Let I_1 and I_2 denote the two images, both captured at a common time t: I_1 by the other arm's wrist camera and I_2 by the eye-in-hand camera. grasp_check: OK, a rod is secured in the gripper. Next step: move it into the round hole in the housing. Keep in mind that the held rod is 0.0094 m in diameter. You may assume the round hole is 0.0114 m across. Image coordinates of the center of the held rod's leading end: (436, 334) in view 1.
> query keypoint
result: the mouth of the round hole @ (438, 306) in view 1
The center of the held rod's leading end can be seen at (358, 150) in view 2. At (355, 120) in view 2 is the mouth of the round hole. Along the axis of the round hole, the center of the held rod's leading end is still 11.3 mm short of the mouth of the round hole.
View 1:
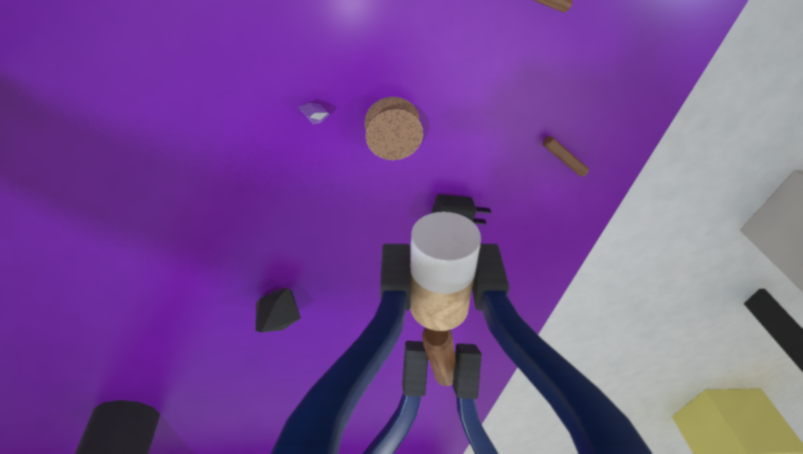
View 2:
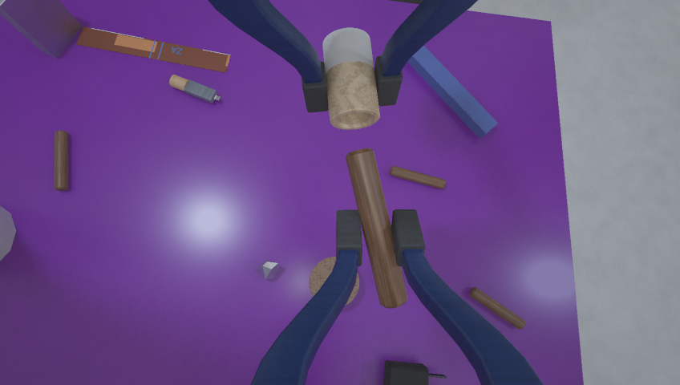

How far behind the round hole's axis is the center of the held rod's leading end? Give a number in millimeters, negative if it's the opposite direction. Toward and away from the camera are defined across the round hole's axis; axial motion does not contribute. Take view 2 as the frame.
-2
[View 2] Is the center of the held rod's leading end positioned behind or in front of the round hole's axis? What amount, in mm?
2 mm in front
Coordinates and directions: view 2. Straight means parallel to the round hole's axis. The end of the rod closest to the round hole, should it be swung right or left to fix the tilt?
It should be swung right.
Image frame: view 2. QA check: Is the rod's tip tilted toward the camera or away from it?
The tip is tilted 15° toward the camera.
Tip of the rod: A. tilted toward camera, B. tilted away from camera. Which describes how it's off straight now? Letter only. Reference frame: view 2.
A
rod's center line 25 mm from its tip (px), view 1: (441, 357)
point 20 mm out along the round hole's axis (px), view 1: (435, 343)
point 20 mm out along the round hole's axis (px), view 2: (361, 178)
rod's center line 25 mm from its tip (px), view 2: (376, 225)
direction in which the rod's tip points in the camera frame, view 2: [-0.23, -0.97, -0.05]
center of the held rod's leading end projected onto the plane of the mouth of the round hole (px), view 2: (354, 117)
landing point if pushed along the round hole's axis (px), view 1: (438, 313)
